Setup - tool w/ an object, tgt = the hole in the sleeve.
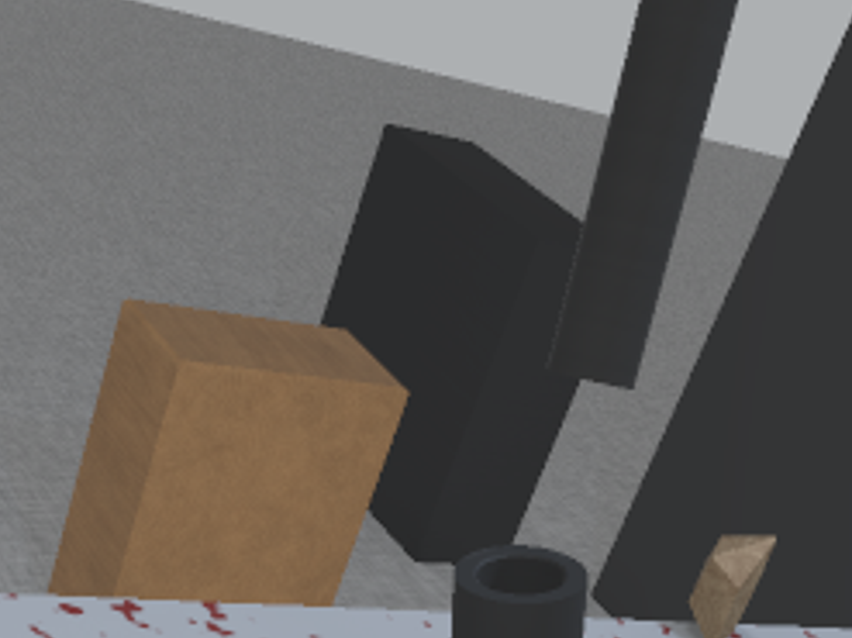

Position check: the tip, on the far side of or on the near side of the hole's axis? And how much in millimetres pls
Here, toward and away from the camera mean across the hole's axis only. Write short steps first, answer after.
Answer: Tip at [590, 379], hole at [520, 573]
Gap along the axis ≈ 15.5 mm
Pushed straight in, it lands at [574, 572]
Its miss has a component of 4.3 px to the far side
Scale that way ≈ 5.55 px/mm
Offset = 4.3 / 5.55 = 0.8 mm
So: Far side, 0.8 mm
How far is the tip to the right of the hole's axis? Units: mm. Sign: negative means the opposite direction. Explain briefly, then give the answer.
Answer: Tip at [590, 379], hole at [520, 573]
Gap along the axis ≈ 15.5 mm
Pushed straight in, it lands at [574, 572]
Its miss has a component of 53.7 px right
Scale that way ≈ 12.92 px/mm
Offset = 53.7 / 12.92 = 4.2 mm
So: 4.2
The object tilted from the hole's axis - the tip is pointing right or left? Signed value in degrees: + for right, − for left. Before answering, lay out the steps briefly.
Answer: Tip at [590, 379]
20 mm back along its center line: [665, 90]
If it were straight, that would be at [613, 87]
The difference has a component of 54.8 px right
At about 14.85 px/mm, that's 54.8 / 14.85 = 3.7 mm
Its rear end leans asin(3.7 / 20) = 11° that way, so its tip points left
So: -11
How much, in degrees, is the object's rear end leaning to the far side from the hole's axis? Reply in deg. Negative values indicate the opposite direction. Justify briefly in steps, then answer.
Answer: If it were straight, the object would be seen about 71° from end-on
It's seen about 88° from end-on
Its rear end leans 88 - 71 = 17° to the far side, so its tip points to the near side
So: 17
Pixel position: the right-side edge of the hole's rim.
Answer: [565, 575]
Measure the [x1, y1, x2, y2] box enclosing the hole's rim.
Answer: [476, 554, 565, 593]
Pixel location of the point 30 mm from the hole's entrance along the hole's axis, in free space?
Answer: [545, 174]
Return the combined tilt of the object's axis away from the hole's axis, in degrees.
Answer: 20°
